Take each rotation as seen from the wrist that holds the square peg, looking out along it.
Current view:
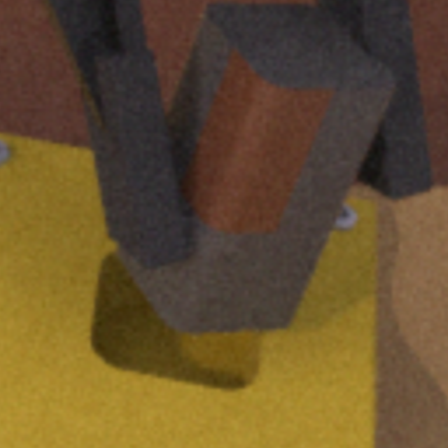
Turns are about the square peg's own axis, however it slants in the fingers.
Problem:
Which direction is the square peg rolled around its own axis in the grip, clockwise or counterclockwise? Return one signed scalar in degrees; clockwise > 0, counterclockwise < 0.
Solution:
-3
